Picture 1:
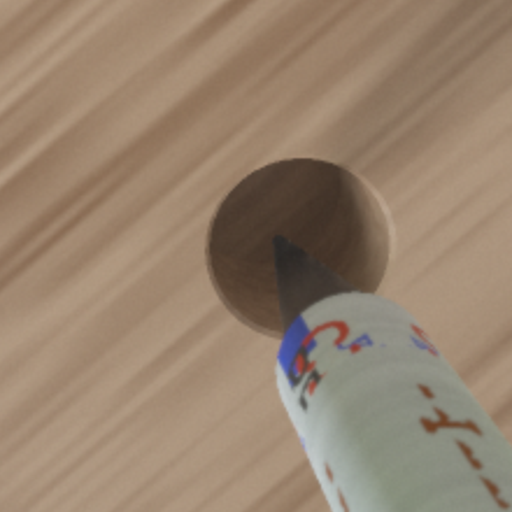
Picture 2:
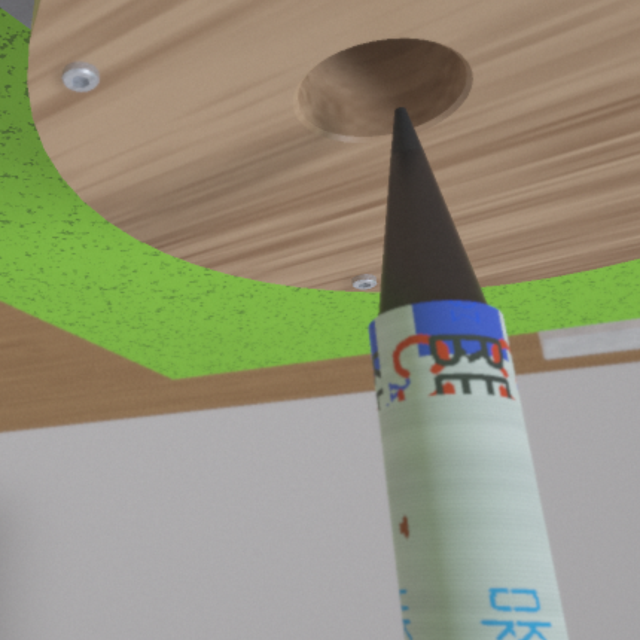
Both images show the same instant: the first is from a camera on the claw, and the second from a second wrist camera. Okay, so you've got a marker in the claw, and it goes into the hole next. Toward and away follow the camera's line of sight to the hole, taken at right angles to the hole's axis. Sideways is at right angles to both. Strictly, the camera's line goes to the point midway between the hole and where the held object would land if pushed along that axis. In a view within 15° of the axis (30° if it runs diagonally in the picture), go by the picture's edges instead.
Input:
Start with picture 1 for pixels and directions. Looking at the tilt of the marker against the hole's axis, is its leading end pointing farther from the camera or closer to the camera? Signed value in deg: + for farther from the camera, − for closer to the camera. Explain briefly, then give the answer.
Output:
Leading end at (278, 240)
50 mm back along its center line: (407, 458)
If it were straight, that would be at (407, 458)
The difference has a component of 0.0 px closer to the camera
At about 10.5 px/mm, that's 0.0 / 10.5 = 0.0 mm
Its rear end leans asin(0.0 / 50) = 0° that way
So: 0

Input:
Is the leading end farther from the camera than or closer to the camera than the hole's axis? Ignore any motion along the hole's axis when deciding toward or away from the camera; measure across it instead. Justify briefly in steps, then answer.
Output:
Picture 1: leading end at (278, 240), hole at (301, 248)
Picture 2: leading end at (400, 110), hole at (380, 95)
Let g be the gap along the axis, d the offset away from picture 1's camera, and s the offset to the right in picture 1
s ≈ -2.0 mm
In picture 1 it looks -2.2 mm out along the axis: 0.44 g + 0.9 d + 0.01 s = -2.2
In picture 2 it looks 2.7 mm out along the axis: 0.82 g - 0.57 d + 0.1 s = 2.7
Solving: g = 1.4 mm, d = -3.1 mm
So: closer

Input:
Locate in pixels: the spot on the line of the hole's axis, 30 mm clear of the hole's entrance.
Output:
(371, 359)

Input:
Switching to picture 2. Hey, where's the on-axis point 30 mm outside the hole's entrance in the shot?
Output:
(407, 282)

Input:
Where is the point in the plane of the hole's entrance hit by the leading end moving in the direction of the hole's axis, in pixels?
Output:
(399, 103)

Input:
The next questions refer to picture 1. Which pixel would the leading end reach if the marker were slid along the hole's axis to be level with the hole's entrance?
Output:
(276, 236)

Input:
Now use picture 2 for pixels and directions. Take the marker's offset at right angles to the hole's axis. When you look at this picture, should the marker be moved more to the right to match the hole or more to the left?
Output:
left
